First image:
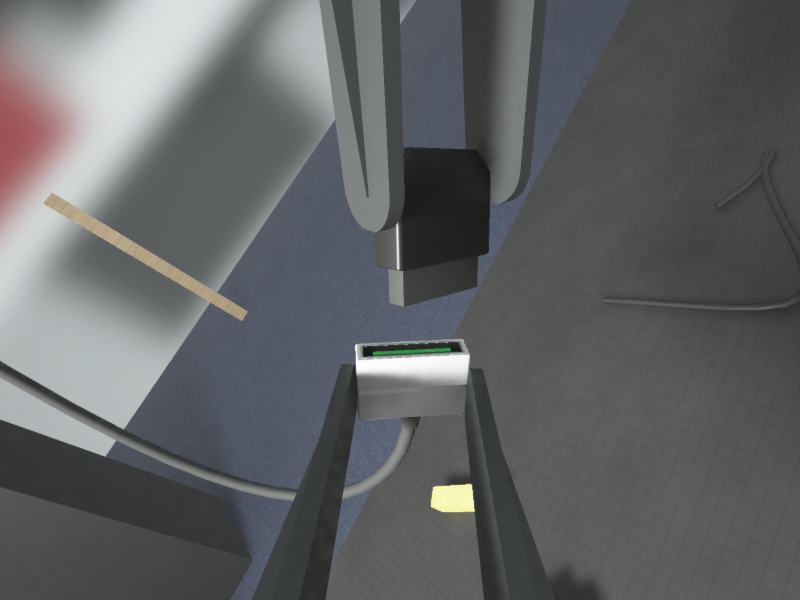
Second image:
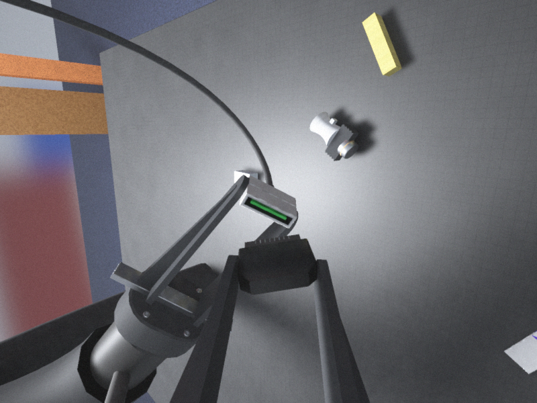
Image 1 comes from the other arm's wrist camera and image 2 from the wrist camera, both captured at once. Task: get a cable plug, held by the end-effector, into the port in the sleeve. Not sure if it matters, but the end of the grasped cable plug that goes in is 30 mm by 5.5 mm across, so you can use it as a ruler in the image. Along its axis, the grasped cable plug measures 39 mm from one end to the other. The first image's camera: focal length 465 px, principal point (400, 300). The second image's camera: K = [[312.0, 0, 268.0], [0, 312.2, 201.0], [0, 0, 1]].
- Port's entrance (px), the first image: (412, 349)
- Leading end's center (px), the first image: (436, 294)
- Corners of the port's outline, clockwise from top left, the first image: (362, 346), (458, 341), (462, 351), (362, 357)
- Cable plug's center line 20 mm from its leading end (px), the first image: (435, 222)
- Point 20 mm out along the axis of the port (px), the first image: (413, 290)
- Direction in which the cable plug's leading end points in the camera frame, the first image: [0.02, 0.97, 0.25]
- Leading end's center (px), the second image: (272, 242)
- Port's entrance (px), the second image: (268, 211)
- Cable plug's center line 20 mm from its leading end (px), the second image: (275, 261)
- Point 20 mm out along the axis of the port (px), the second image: (267, 231)
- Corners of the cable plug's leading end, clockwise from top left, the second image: (244, 242), (299, 233), (300, 242), (246, 250)
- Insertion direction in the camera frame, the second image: [0.03, -0.52, 0.86]
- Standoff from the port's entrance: 20.7 mm
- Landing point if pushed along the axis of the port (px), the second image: (273, 220)
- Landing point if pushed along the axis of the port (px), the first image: (432, 356)

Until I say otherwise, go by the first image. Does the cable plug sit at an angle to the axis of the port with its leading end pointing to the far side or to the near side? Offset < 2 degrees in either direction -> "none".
Near side

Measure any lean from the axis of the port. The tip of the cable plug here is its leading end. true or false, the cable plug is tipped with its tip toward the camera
true

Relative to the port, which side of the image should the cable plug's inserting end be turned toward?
Left

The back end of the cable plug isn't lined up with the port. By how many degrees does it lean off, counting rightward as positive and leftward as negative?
-2.7°

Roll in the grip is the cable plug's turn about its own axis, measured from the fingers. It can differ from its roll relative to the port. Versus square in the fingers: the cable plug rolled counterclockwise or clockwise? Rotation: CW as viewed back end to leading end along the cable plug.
Counterclockwise

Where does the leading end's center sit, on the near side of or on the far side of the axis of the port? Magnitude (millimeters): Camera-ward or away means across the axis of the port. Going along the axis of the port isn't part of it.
3.6 mm to the near side

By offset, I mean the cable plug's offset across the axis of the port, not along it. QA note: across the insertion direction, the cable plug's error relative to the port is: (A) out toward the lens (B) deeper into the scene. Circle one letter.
A

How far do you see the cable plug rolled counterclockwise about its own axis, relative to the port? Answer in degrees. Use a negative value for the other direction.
36.6

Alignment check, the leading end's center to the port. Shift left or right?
Left

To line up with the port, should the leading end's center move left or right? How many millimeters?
6.4 mm left
